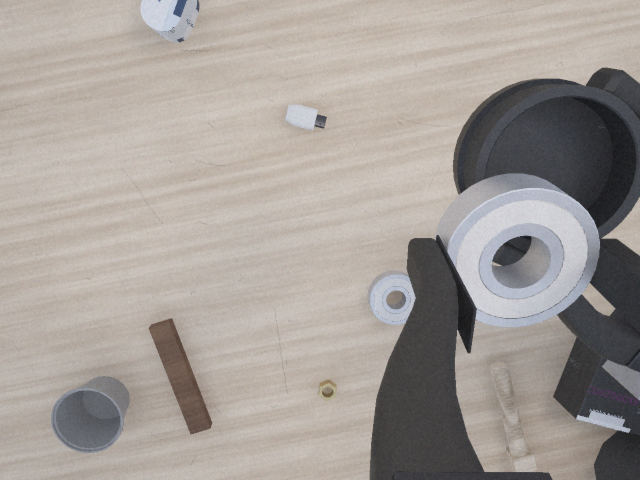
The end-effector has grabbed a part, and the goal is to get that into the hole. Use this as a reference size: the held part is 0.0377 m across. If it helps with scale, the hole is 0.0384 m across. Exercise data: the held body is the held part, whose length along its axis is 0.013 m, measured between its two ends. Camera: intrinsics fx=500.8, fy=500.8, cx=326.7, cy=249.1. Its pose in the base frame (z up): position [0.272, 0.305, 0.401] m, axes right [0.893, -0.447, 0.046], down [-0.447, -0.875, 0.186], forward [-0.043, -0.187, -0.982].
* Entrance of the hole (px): [560, 173]
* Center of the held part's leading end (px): [504, 242]
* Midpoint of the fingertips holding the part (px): [509, 253]
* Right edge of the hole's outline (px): [635, 174]
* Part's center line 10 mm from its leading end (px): [517, 257]
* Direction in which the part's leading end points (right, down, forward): [0.00, -0.41, 0.91]
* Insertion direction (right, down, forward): [0.04, -0.32, 0.94]
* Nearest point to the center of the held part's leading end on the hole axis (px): [566, 176]
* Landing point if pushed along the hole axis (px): [500, 237]
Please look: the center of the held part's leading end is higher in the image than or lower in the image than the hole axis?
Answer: Lower
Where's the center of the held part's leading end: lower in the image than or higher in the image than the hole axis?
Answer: Lower
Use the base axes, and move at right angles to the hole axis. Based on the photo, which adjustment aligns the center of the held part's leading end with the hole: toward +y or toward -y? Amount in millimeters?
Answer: +y, 9.6 mm
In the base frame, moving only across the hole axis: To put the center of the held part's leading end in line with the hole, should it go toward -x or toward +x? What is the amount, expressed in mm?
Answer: +x, 19.8 mm
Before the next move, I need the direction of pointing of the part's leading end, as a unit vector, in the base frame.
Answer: [0.15, 0.19, -0.97]
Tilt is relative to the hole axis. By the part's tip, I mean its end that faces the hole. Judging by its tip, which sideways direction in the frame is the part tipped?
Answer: Left
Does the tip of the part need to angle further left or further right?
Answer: Further right
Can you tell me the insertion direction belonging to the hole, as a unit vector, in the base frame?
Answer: [0.14, 0.09, -0.99]
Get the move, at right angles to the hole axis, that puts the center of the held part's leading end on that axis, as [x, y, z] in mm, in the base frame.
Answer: [19.8, 9.6, 3.7]
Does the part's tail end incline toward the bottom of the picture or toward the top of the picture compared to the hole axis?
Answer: Down
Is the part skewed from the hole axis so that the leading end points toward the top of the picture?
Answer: Yes
